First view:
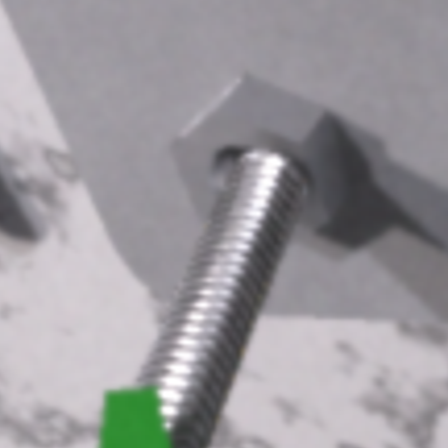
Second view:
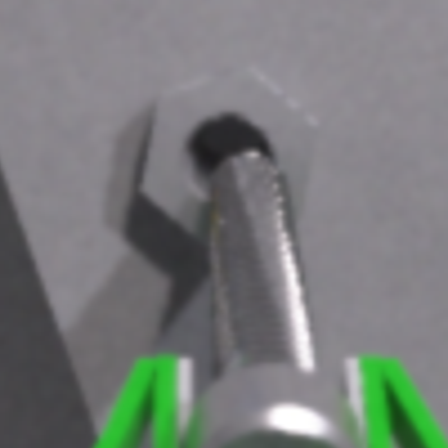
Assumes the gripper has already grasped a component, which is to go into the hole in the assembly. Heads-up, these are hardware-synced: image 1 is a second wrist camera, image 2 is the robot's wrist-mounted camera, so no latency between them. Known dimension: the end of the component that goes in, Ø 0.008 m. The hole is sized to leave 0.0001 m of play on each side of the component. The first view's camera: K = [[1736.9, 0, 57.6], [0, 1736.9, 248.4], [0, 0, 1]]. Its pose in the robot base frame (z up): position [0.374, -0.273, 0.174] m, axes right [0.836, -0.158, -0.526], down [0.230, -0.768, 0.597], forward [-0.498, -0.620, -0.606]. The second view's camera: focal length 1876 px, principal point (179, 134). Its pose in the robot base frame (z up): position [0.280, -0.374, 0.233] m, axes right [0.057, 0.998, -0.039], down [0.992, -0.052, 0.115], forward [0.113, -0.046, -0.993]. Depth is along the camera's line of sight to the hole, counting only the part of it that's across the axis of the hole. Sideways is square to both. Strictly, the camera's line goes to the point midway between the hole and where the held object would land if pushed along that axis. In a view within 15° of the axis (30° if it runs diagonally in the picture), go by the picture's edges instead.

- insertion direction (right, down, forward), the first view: [0.53, -0.60, 0.61]

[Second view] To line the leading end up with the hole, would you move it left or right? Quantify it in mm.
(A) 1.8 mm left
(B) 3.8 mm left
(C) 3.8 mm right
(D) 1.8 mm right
A

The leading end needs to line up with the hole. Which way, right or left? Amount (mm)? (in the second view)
left, 1.8 mm

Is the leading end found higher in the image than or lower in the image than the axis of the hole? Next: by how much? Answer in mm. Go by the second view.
lower, 2.8 mm

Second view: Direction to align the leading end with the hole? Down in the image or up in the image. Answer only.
up
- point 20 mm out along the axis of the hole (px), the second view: (226, 190)
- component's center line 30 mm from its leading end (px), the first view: (181, 391)
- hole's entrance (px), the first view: (247, 183)
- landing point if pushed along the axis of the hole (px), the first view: (272, 177)
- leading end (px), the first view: (268, 182)
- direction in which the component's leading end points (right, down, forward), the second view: [0.00, -0.33, 0.94]
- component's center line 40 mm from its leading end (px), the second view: (267, 383)

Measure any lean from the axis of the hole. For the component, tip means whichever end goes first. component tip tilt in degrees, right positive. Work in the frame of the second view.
-2

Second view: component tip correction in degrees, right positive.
2
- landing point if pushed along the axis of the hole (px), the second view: (248, 189)

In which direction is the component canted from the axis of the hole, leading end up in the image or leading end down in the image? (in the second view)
up

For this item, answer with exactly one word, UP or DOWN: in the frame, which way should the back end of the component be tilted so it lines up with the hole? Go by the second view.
UP
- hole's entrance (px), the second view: (229, 160)
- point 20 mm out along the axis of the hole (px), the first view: (147, 309)
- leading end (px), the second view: (248, 191)
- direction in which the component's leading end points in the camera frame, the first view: [0.33, -0.61, 0.72]

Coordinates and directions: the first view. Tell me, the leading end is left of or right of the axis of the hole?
right

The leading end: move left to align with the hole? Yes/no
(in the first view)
yes

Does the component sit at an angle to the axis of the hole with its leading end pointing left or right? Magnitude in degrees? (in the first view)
left, 10 degrees

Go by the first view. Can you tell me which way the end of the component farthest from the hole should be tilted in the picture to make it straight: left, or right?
Left
